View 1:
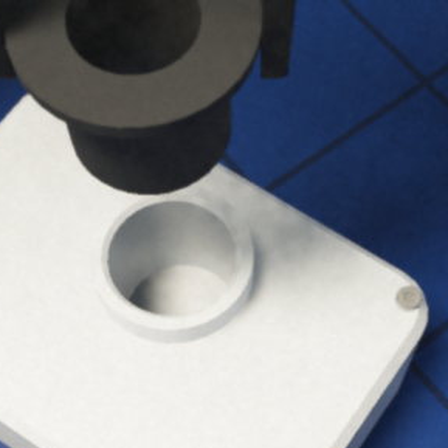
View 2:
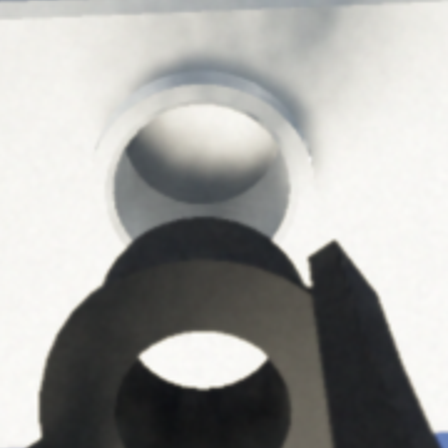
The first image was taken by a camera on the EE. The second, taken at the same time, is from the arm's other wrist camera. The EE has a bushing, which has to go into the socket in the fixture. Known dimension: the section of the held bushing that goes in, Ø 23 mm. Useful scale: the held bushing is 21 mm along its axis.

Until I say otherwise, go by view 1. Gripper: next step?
It's lined up and straight, so slide it straight in.
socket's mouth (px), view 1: (171, 254)
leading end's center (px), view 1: (151, 125)
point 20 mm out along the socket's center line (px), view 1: (161, 193)
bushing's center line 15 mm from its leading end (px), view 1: (138, 51)
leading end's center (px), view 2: (203, 317)
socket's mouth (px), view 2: (201, 193)
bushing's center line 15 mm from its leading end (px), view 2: (203, 384)
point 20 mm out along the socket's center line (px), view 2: (201, 253)
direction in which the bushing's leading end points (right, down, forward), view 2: [0.00, -0.30, 0.95]
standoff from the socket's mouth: 37.5 mm
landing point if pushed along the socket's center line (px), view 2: (202, 192)
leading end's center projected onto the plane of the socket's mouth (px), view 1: (172, 254)
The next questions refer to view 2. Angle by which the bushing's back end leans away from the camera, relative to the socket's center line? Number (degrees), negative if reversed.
0
